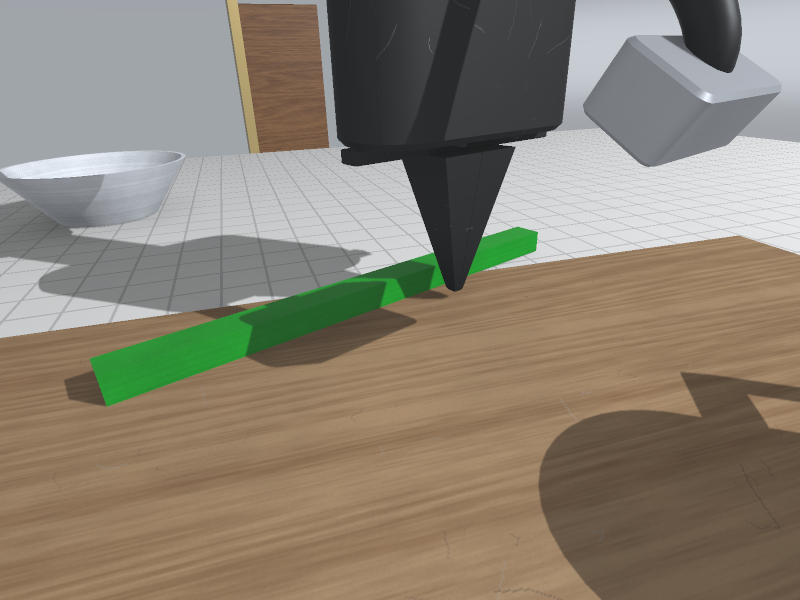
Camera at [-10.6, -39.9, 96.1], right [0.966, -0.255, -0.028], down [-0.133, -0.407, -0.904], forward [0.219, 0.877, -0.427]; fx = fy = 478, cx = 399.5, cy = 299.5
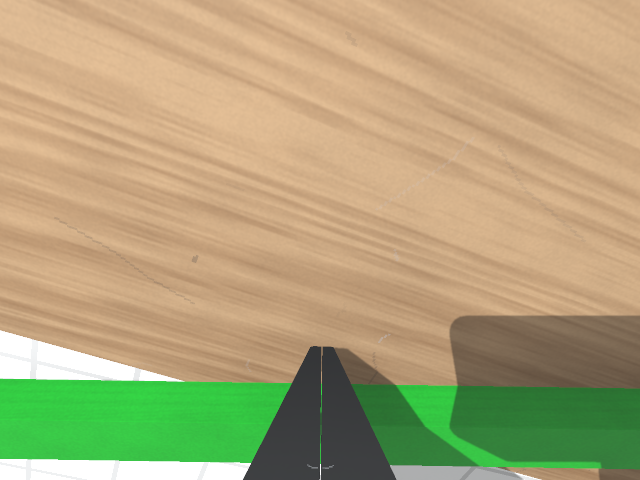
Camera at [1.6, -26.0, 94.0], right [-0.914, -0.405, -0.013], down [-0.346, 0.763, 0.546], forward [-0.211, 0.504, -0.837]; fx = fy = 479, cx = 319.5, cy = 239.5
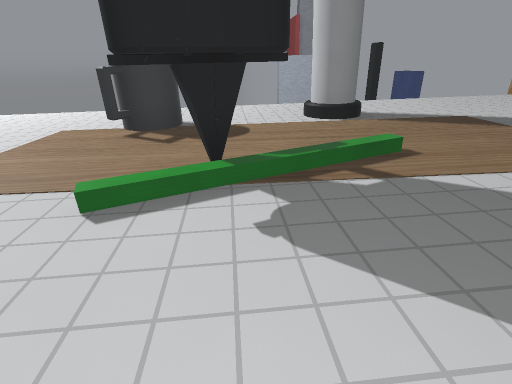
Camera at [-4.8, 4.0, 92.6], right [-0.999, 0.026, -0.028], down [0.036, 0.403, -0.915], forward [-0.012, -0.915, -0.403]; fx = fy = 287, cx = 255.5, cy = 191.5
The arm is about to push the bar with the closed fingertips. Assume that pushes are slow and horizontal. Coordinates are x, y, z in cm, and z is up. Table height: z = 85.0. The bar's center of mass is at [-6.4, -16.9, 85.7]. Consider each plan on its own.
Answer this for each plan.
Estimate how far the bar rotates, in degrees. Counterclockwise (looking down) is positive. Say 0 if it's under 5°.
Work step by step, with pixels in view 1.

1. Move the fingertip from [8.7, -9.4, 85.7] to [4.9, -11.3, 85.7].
Center of mass: [372, 290]
Path: [550, 224] to [515, 237]
The line of the push goes through the center of mass.
That leaves almost no lever to turn it.
Answer: 0

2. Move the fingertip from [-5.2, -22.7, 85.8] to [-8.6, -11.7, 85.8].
Center of mass: [372, 290]
Path: [425, 336] to [320, 260]
Looking along the push, its line passes 0.6 cm left of the center of mass.
Pushing on the left turns it clockwise.
Answer: -26

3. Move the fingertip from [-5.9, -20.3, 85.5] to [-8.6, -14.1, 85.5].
Center of mass: [372, 290]
Path: [397, 321] to [325, 279]
Looking along the push, its line passes 0.9 cm left of the center of mass.
Pushing on the left turns it clockwise.
Answer: -19

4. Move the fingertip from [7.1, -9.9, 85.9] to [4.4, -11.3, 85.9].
Center of mass: [372, 290]
Path: [534, 226] to [509, 235]
The line of the push goes through the center of mass.
That leaves almost no lever to turn it.
Answer: 0

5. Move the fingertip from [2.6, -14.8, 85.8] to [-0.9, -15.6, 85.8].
Center of mass: [372, 290]
Path: [508, 255] to [460, 266]
The line of the push goes through the center of mass.
That leaves almost no lever to turn it.
Answer: 0
